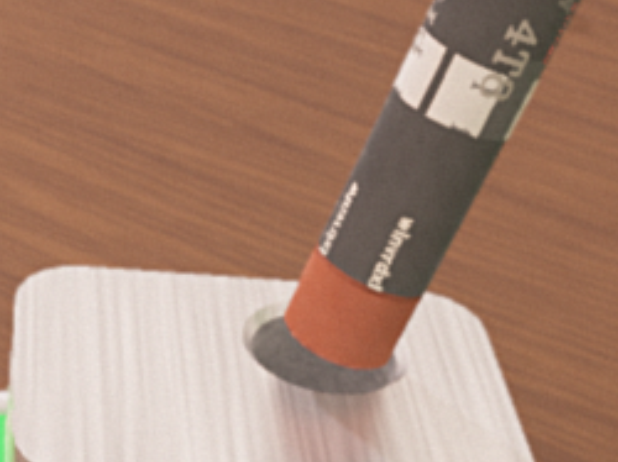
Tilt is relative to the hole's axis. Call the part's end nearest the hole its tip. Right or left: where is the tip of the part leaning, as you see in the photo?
left
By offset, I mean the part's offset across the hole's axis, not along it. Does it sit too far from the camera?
No.
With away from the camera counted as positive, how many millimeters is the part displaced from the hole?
-4.6 mm
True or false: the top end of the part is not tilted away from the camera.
False
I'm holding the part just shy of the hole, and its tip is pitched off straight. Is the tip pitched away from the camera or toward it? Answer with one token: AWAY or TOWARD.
TOWARD
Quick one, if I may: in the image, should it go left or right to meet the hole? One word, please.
left
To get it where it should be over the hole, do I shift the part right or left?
left
